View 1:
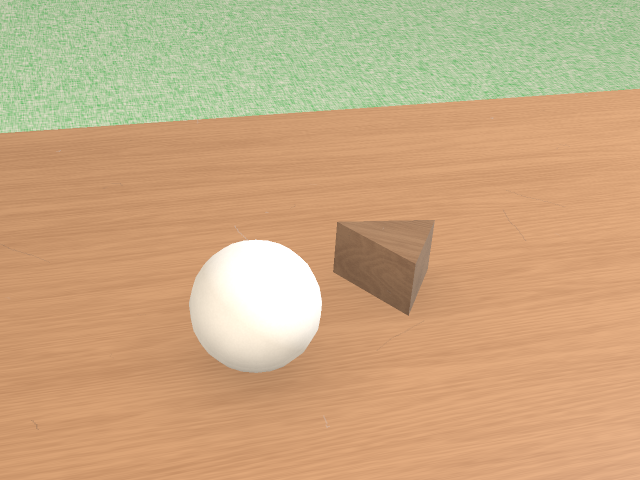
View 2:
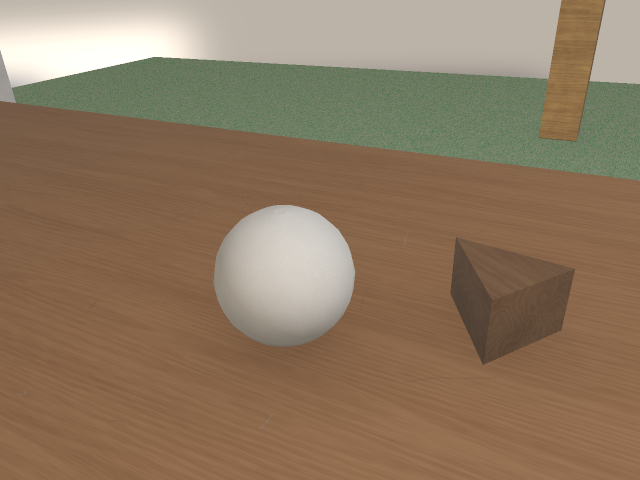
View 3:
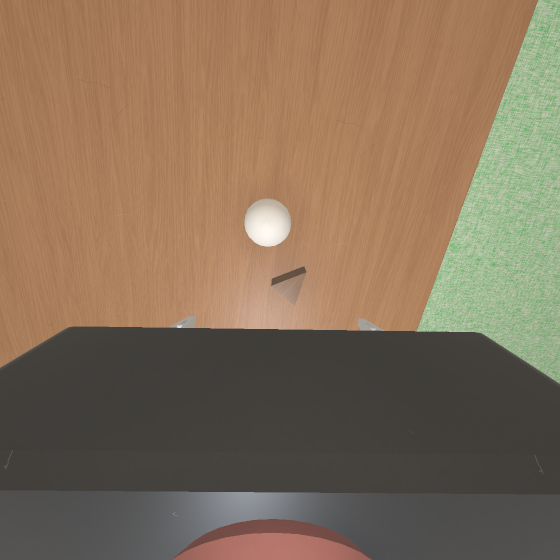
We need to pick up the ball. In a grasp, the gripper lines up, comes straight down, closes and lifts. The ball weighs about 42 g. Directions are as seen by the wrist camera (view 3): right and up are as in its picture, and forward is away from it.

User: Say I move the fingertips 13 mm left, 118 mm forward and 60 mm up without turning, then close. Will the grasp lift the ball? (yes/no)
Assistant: no
